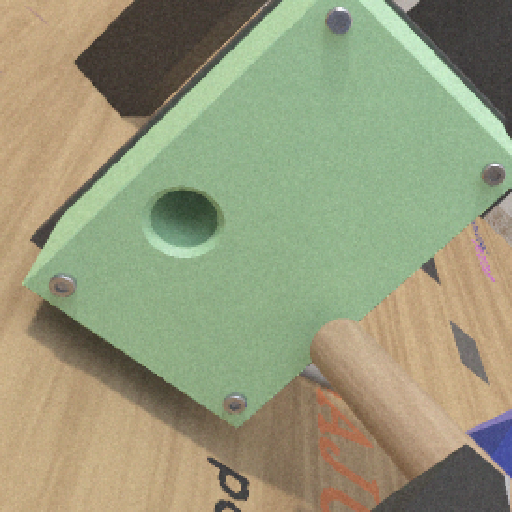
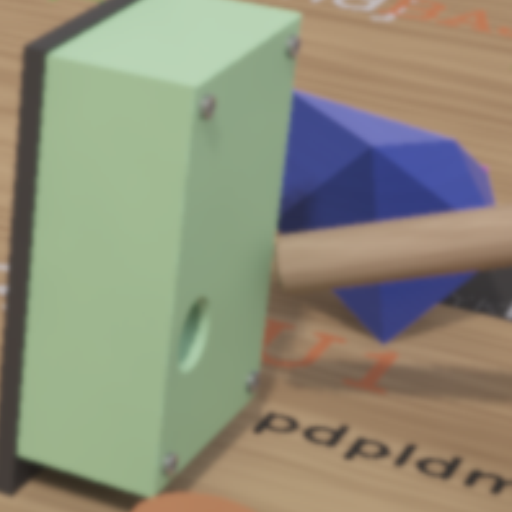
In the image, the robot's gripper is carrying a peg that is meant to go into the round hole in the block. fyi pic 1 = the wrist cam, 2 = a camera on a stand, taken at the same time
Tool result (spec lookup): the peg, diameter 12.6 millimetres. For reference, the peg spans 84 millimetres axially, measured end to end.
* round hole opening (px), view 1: [183, 222]
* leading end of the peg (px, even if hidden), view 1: [335, 343]
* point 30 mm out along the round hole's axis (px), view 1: [159, 303]
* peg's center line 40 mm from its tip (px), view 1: [422, 440]
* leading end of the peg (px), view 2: [280, 265]
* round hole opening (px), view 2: [194, 334]
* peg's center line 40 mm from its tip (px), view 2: [472, 240]
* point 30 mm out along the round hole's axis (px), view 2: [339, 374]
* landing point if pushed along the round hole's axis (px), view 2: [271, 263]
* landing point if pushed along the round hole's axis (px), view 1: [335, 337]
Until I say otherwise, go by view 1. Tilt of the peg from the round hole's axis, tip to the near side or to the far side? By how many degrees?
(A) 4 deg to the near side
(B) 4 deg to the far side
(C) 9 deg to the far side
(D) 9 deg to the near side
C
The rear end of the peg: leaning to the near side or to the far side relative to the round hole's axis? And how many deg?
near side, 9 deg
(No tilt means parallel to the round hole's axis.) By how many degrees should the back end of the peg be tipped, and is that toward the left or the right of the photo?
20°, toward the left.
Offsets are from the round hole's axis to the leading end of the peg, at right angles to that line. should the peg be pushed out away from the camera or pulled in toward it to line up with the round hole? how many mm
pulled in toward the camera, 25.1 mm
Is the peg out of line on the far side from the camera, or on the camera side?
On the far side from the camera, 25.1 mm.
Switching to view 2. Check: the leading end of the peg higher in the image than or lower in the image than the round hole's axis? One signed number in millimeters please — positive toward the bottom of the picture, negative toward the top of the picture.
-18.3
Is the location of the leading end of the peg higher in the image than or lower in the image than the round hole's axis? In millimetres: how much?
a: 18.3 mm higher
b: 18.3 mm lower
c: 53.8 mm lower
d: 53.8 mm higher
a
